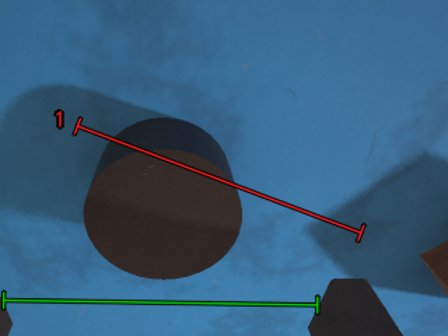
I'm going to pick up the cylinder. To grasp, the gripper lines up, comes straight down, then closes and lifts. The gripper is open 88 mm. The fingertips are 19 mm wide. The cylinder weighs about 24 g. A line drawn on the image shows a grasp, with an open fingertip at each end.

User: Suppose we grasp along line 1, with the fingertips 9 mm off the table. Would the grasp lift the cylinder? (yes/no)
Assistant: yes
